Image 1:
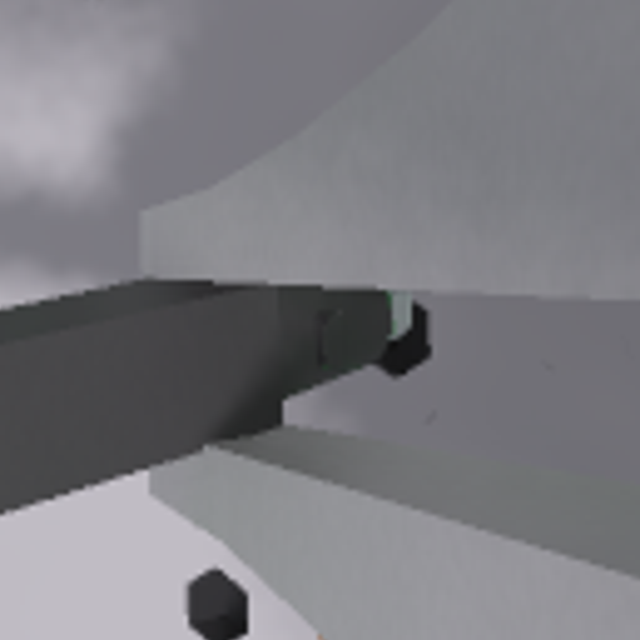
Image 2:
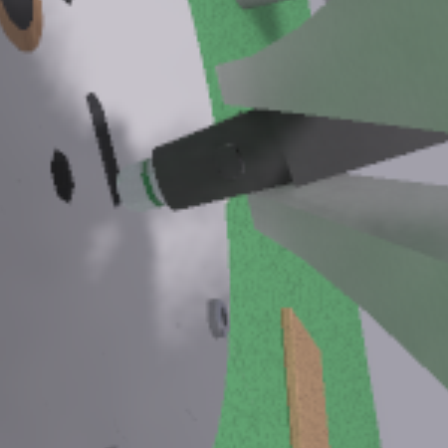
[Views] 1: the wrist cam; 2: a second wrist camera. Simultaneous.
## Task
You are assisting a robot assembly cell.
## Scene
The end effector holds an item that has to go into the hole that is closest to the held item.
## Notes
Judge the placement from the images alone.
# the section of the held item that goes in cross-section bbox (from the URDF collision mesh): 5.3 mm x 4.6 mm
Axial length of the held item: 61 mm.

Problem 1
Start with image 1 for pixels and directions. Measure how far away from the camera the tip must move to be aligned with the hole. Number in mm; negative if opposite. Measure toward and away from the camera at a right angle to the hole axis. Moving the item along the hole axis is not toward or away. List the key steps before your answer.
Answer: Image 1: tip at (389, 305), hole at (394, 334)
Image 2: tip at (123, 192), hole at (62, 176)
Let g be the gap along the axis, d the offset away from image 1's camera, and s the offset downward in image 1
s ≈ -2.0 mm
In image 1 it looks 0.1 mm out along the axis: 0.51 g + 0.86 d + 0.01 s = 0.1
In image 2 it looks 6.1 mm out along the axis: 0.93 g + 0.36 d - 0.09 s = 6.1
Solving: g = 8.2 mm, d = -4.7 mm
So: 4.7
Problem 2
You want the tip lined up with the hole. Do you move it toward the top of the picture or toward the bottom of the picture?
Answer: down
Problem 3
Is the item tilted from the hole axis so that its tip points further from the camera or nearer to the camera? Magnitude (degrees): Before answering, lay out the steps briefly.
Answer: If it were straight, the item would be seen about 31° from end-on
It's seen about 34° from end-on
Its tail end leans 34 - 31 = 3° further from the camera, so its tip points nearer to the camera
So: nearer, 3°
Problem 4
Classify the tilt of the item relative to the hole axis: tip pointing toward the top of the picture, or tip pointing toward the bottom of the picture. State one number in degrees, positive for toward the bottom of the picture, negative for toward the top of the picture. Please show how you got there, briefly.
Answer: Tip at (389, 305)
30 mm back along its center line: (103, 379)
If it were straight, that would be at (118, 329)
The difference has a component of 49.0 px toward the bottom of the picture
At about 17.45 px/mm, that's 49.0 / 17.45 = 2.8 mm
Its tail end leans asin(2.8 / 30) = 5° that way, so its tip points toward the top of the picture
So: -5
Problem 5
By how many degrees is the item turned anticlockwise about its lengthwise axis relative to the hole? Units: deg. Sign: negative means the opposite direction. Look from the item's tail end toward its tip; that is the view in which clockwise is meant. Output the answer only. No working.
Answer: -4
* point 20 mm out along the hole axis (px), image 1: (237, 350)
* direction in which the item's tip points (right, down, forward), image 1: [0.71, -0.13, 0.69]
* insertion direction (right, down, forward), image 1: [0.68, -0.03, 0.73]
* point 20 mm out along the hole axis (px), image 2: (231, 141)
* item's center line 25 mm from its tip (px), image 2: (346, 122)
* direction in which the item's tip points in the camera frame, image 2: [-0.91, 0.31, 0.28]
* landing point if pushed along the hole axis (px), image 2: (54, 206)
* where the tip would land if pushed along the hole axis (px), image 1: (448, 300)
